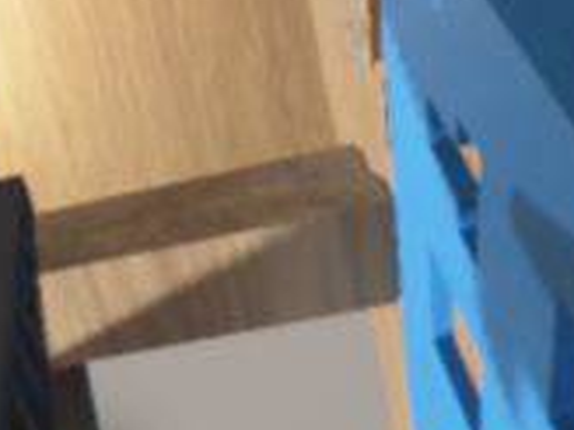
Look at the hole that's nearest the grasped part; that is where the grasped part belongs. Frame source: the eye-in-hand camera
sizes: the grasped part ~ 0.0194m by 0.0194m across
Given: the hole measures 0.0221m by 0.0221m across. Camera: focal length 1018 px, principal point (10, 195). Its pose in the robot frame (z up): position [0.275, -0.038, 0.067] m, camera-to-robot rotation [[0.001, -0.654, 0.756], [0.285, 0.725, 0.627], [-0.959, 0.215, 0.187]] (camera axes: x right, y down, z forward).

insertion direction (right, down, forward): [0.96, -0.21, -0.19]
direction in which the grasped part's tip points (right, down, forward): [0.96, -0.21, -0.19]
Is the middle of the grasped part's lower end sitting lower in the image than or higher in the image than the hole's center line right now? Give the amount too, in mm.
3.5 mm lower
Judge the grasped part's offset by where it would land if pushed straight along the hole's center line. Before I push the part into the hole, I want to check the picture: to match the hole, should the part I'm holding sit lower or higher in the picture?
higher
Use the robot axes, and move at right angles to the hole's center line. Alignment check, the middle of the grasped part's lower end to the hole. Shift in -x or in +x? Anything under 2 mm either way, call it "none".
+x
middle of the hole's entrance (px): (451, 164)
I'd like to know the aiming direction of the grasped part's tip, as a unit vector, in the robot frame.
[0.00, 0.00, -1.00]
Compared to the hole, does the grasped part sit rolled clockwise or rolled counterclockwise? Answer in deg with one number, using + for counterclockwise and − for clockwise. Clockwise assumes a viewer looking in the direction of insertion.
0.0
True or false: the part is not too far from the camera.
True
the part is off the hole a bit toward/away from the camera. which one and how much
toward, 6.4 mm
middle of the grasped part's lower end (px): (380, 204)
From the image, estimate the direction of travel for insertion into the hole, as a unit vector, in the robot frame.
[0.00, 0.00, -1.00]
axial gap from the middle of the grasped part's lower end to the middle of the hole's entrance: 11.6 mm
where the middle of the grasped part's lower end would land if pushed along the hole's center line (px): (468, 186)
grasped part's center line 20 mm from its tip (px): (236, 234)
